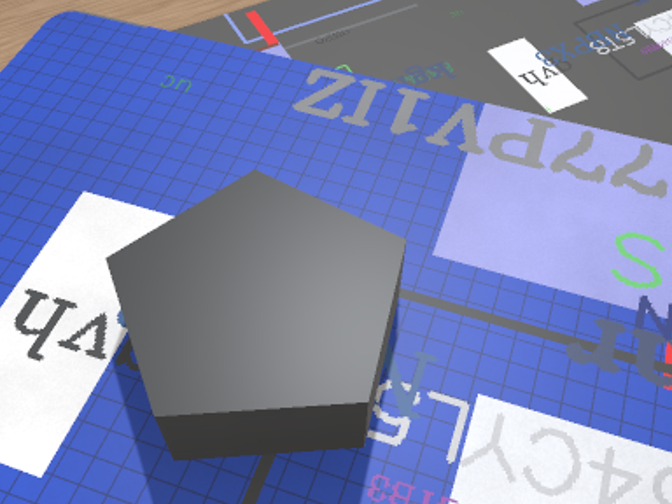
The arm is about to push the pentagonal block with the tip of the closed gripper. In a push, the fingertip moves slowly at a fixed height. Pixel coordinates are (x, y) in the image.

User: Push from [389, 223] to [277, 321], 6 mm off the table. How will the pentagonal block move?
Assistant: It slides along with almost no turn.
